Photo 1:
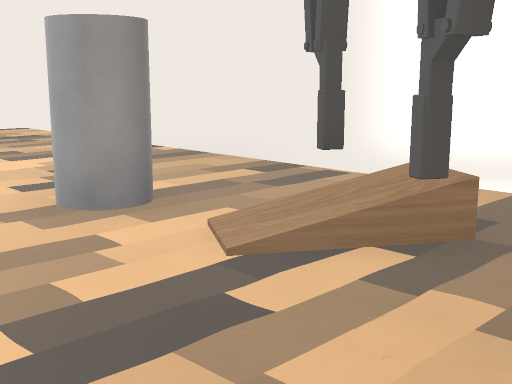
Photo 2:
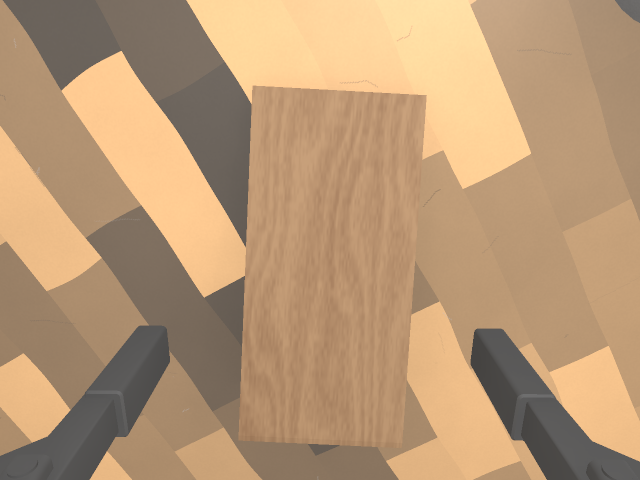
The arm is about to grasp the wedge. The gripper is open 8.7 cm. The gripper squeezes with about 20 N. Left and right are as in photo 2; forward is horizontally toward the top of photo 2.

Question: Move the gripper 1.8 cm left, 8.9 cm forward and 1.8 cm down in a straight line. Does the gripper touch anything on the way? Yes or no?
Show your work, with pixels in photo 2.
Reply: Path of the gripper's tip: (320, 345) to (254, 15)
Height above the table: 3.3 cm to 1.5 cm
Nothing is in the way.
Answer: No
